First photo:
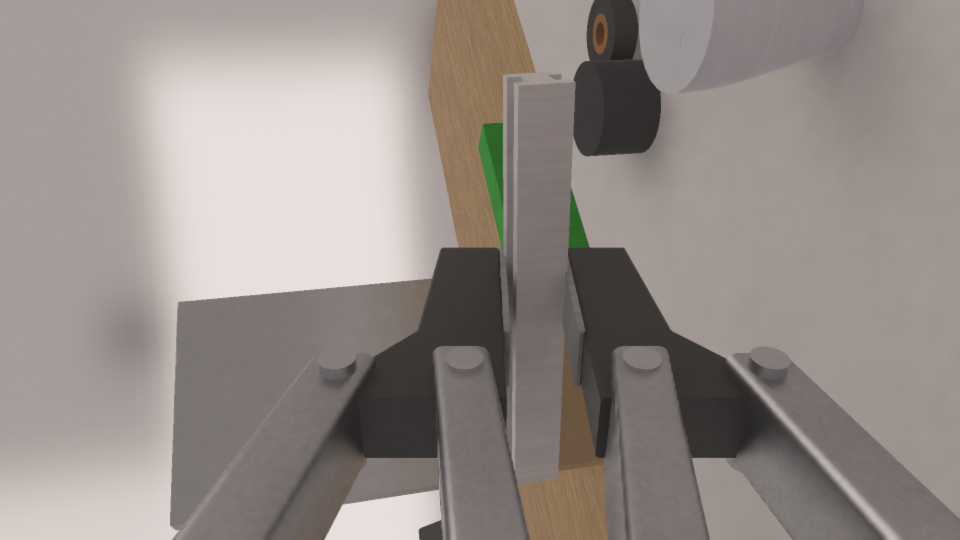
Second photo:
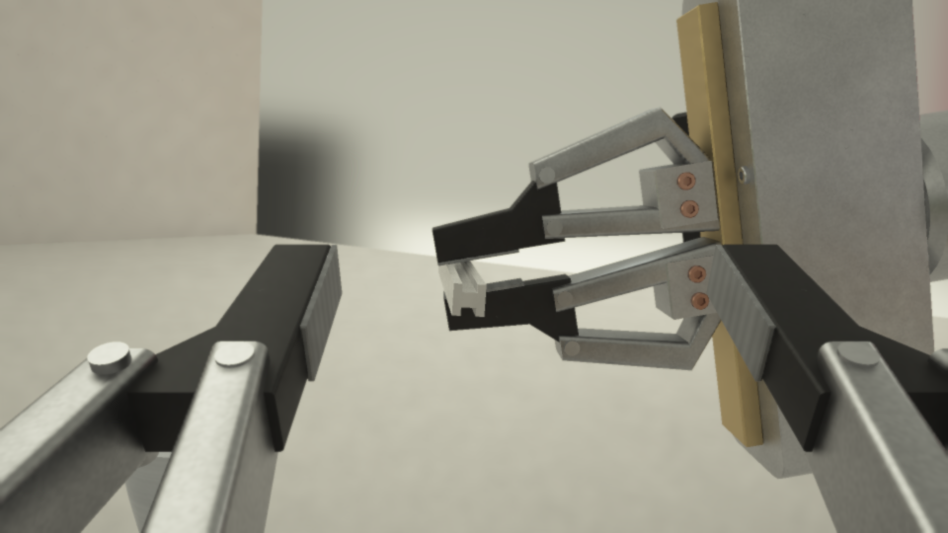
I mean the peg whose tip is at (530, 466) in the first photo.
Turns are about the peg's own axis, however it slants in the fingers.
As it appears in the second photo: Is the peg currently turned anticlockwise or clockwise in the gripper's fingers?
clockwise
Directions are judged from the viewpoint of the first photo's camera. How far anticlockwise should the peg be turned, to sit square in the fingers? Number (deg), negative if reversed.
-12.9
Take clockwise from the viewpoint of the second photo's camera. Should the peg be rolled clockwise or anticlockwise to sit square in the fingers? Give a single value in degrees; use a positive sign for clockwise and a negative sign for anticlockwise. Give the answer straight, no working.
-12.9
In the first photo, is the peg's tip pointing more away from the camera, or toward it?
away
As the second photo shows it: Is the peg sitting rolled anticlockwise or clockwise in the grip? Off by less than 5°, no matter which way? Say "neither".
clockwise
